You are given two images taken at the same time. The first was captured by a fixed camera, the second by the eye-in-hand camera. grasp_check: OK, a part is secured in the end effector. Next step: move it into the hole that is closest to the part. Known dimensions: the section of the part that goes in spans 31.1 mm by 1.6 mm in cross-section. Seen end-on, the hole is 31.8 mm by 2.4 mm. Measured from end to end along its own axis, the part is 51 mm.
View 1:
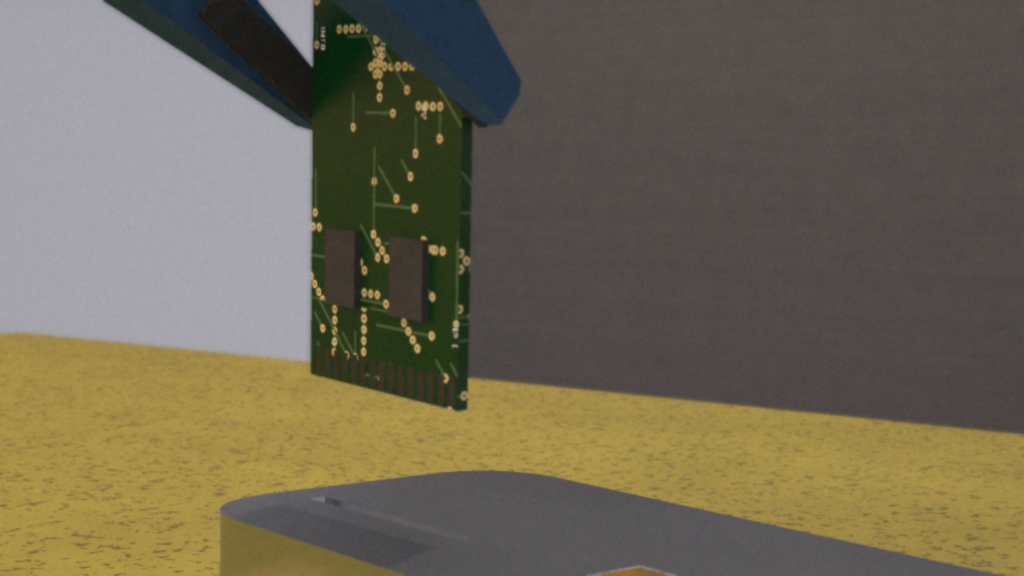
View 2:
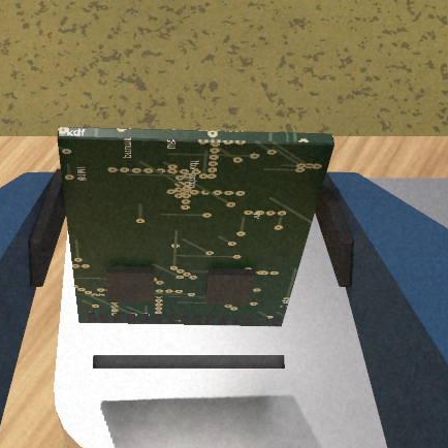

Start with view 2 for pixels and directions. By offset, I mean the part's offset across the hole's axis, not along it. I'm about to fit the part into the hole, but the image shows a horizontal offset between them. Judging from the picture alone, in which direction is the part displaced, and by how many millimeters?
Left, 1.2 mm.

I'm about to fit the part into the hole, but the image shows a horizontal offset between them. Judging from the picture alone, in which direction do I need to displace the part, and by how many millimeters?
Right, 1.2 mm.

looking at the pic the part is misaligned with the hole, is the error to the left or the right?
to the left

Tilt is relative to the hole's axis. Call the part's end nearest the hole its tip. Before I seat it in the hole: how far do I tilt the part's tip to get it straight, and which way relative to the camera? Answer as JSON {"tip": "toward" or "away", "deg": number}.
{"tip": "toward", "deg": 2.0}

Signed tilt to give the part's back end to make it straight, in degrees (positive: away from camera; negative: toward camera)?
+2.0°

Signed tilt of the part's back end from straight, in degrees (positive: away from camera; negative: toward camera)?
-2.0°

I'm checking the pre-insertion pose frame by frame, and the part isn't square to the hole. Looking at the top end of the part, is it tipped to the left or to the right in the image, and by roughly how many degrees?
To the right, about 2.5°

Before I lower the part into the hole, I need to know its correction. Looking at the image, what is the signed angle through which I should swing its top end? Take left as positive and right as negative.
2.5°
